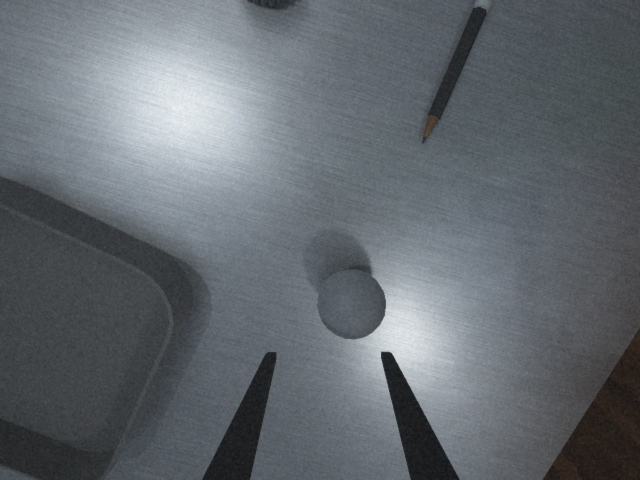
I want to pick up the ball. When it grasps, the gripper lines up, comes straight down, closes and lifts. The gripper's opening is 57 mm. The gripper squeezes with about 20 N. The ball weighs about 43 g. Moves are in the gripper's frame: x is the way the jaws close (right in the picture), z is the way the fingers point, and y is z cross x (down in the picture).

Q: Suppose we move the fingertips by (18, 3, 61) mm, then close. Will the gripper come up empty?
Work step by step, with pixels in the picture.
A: Open fingertips: (313, 306) and (390, 306)
Their height above the table: 31 mm
Way in: clear.
The fingers overlap it by 20 mm from their tips.
Width at the pads: 49 mm
Once gripped, the pads press on it about 10° from head-on.
Weight: about 43 g
Center of mass: (351, 303), 0 mm horizontally from the middle of where it's gripped
The pads can hold that.
Answer: No

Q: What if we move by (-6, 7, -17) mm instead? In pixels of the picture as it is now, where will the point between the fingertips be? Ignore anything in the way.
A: (316, 387)

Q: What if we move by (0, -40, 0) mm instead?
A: (327, 287)

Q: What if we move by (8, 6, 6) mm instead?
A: (342, 356)

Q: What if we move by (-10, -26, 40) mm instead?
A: (312, 281)
